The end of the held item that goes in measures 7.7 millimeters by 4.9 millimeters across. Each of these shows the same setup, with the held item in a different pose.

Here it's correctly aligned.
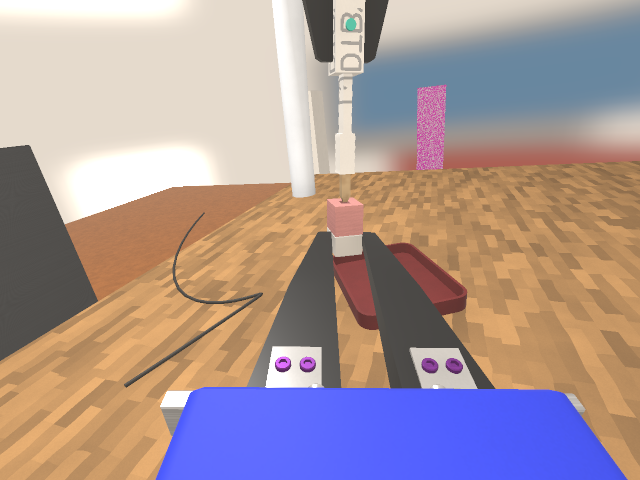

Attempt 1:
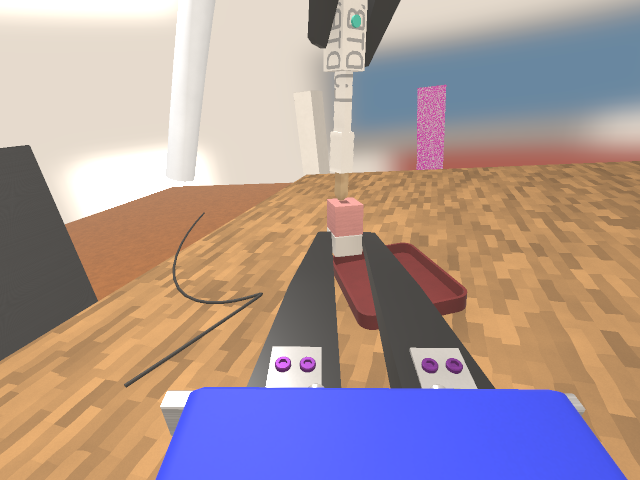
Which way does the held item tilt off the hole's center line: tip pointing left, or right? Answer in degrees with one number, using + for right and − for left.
-1.2
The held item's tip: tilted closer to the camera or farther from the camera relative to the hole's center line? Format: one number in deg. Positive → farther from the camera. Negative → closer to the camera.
2.9
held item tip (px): (340, 200)
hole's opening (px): (344, 201)
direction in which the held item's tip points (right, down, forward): [0.00, 0.91, 0.41]

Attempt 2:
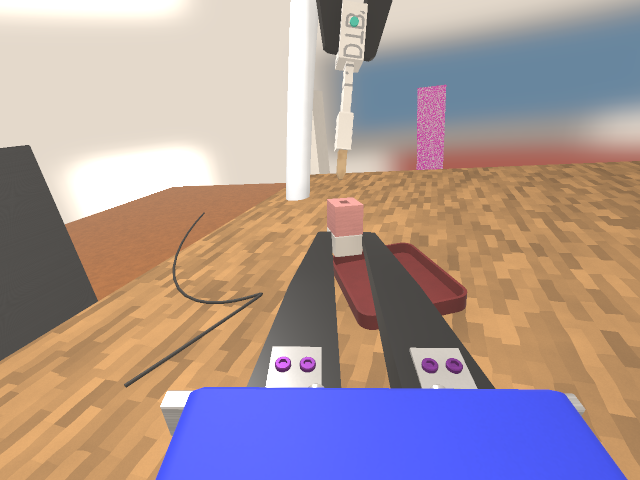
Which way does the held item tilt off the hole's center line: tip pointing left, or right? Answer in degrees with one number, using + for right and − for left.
-4.0
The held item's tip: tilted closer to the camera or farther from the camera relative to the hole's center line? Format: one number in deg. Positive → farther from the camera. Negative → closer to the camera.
-18.3
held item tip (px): (340, 179)
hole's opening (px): (344, 201)
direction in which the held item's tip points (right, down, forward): [-0.07, 1.00, 0.05]

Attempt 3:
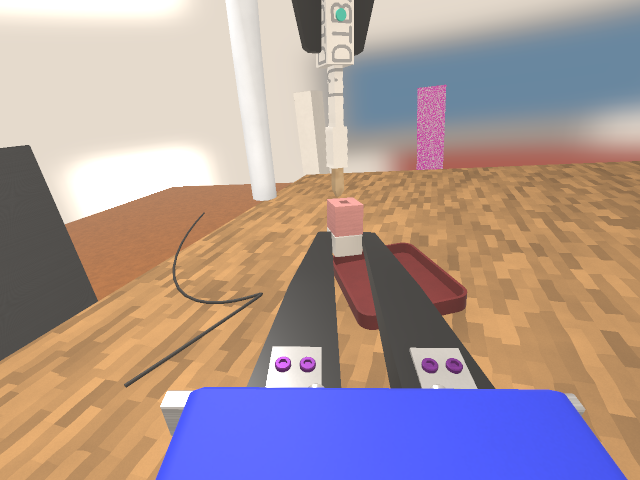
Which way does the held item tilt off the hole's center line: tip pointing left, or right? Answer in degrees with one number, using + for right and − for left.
1.2
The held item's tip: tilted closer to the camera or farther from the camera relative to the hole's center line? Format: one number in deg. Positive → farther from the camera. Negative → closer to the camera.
0.8
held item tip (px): (337, 196)
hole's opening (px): (344, 201)
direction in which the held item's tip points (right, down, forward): [0.04, 0.93, 0.37]

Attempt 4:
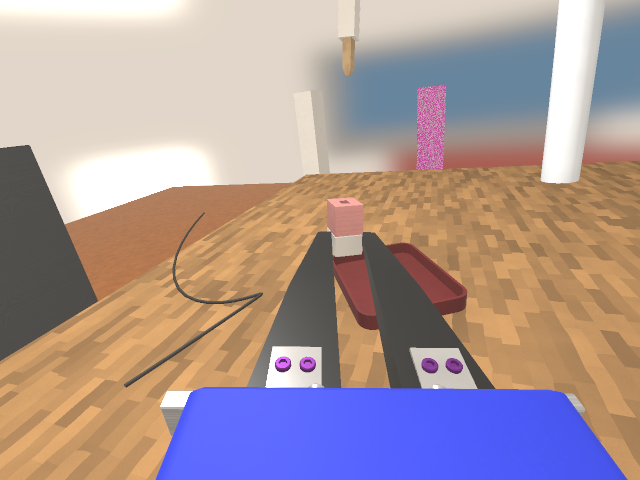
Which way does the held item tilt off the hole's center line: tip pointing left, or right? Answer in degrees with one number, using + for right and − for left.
-0.6
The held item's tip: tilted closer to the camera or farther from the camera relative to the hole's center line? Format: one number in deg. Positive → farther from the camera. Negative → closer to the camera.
-2.2
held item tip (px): (347, 75)
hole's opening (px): (344, 201)
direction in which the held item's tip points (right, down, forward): [0.00, 0.95, 0.32]

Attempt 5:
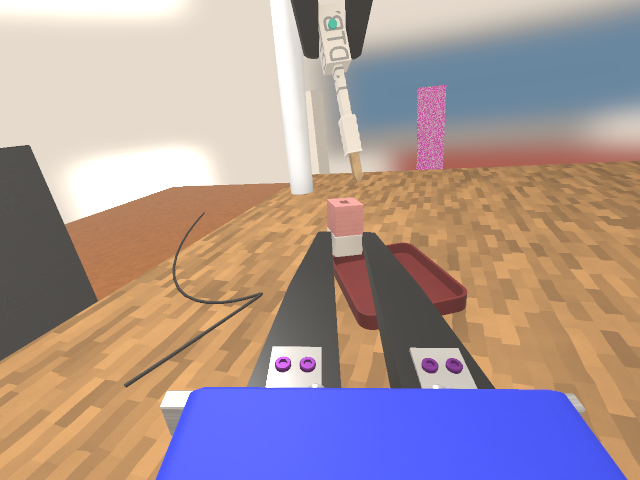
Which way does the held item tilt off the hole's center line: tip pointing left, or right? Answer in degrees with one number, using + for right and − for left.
11.8
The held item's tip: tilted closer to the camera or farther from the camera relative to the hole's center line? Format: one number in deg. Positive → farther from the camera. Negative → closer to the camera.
-14.8
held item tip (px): (358, 181)
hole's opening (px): (344, 201)
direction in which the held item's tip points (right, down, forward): [0.20, 0.98, 0.09]

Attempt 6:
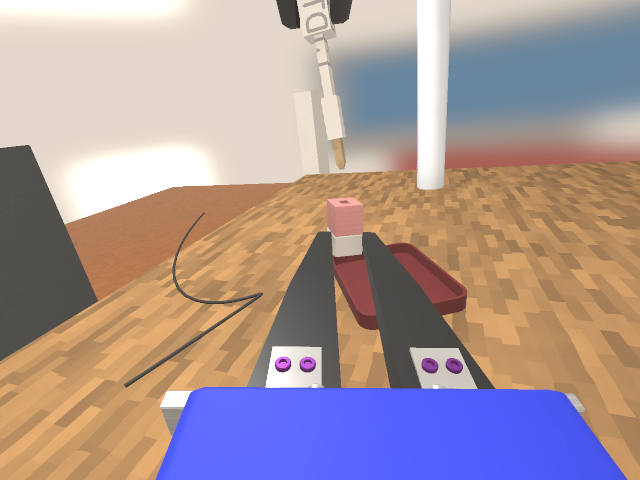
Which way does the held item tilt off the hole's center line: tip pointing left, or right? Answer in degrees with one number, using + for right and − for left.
9.7
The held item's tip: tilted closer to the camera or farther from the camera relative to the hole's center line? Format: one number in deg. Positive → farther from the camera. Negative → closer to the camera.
-4.0
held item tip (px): (341, 169)
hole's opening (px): (344, 201)
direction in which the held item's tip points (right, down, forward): [0.18, 0.94, 0.28]

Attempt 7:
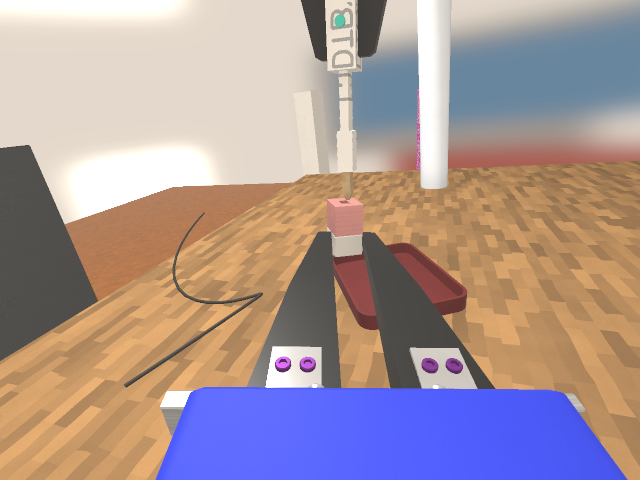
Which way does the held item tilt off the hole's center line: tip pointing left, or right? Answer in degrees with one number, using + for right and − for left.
1.8
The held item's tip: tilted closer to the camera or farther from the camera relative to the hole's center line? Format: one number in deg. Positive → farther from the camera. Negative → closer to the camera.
0.9
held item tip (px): (348, 199)
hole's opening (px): (344, 201)
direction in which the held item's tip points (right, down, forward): [0.05, 0.93, 0.37]
